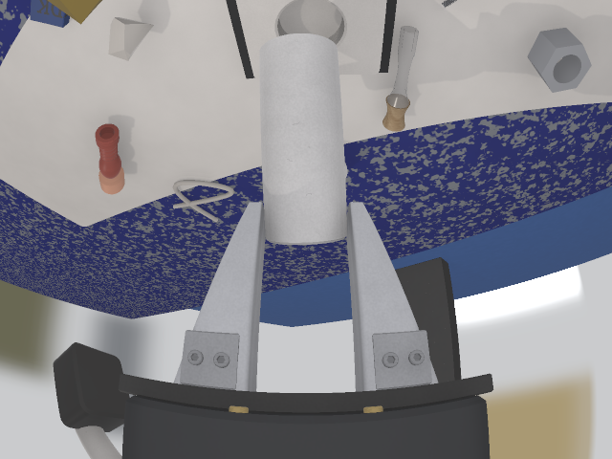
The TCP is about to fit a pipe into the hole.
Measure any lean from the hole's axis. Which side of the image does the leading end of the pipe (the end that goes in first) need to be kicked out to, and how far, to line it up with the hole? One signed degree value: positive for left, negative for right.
-2.6°

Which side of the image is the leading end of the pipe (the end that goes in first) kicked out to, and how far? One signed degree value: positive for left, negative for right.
2.6°

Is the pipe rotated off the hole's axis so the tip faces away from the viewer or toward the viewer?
toward

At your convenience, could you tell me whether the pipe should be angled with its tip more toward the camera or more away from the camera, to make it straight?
Away

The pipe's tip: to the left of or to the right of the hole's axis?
left

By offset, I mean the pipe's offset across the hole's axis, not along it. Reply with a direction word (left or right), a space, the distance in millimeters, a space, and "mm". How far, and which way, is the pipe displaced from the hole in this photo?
left 5.7 mm

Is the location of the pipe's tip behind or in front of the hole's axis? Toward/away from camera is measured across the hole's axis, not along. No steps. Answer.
in front

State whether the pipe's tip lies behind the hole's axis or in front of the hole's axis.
in front

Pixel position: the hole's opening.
(311, 28)

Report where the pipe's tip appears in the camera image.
(298, 51)

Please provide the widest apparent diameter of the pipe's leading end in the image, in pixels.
78

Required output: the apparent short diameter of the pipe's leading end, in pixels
33

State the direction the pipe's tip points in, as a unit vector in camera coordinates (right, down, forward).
[-0.04, -0.99, -0.12]

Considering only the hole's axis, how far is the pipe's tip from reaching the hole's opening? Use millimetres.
27.3 mm

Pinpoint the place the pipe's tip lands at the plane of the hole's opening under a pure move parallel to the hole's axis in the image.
(299, 25)
